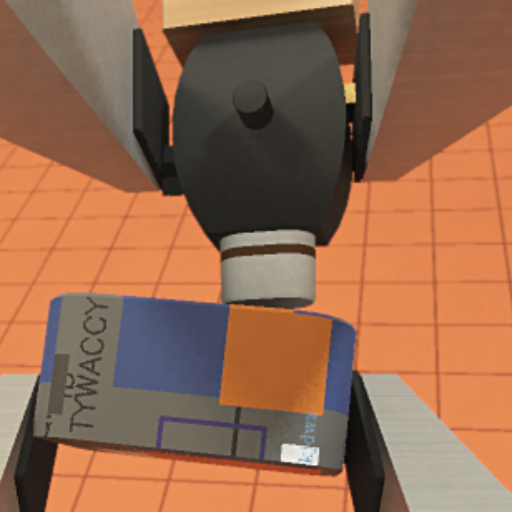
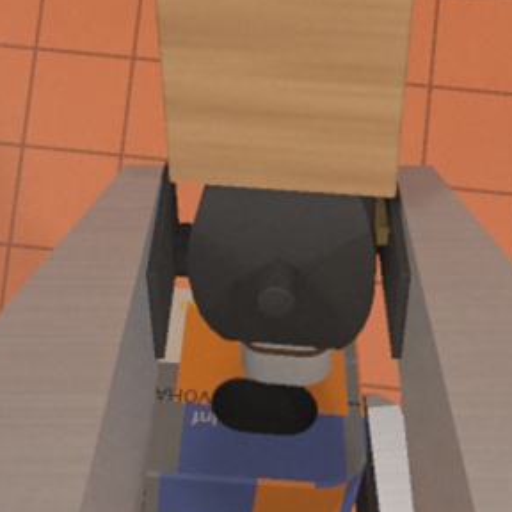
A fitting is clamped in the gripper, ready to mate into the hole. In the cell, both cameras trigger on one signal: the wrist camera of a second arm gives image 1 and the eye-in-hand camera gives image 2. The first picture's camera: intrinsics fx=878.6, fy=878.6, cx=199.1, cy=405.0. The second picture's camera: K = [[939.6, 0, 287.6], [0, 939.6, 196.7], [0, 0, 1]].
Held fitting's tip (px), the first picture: (268, 304)
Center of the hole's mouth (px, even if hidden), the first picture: (244, 326)
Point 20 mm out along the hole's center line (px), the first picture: (260, 175)
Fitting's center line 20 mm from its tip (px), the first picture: (266, 158)
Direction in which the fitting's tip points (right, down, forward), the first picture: [0.01, 0.99, -0.10]
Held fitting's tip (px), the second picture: (286, 363)
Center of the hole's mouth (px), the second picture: (264, 405)
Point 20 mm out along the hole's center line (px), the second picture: (282, 297)
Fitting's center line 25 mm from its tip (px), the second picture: (287, 222)
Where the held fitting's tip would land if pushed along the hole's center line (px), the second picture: (282, 383)
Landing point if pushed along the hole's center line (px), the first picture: (265, 334)
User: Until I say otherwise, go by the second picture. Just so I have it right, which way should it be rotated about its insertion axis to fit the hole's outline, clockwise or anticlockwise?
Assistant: Anticlockwise
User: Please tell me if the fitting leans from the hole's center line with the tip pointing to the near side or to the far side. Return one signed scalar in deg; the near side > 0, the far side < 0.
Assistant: -2
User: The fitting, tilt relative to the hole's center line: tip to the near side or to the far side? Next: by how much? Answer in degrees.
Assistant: 2 deg to the far side
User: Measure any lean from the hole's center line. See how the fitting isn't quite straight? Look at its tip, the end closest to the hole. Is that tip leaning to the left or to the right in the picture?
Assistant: Right
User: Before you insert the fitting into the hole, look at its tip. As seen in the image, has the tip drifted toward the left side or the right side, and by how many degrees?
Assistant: The right side, 7 degrees
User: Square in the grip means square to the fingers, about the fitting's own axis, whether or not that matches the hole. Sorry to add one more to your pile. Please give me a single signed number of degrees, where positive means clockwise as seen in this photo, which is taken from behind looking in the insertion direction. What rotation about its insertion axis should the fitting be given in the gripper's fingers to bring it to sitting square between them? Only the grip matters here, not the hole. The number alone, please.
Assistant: -6
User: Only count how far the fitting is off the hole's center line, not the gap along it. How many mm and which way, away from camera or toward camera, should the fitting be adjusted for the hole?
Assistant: 4.5 mm toward the camera.
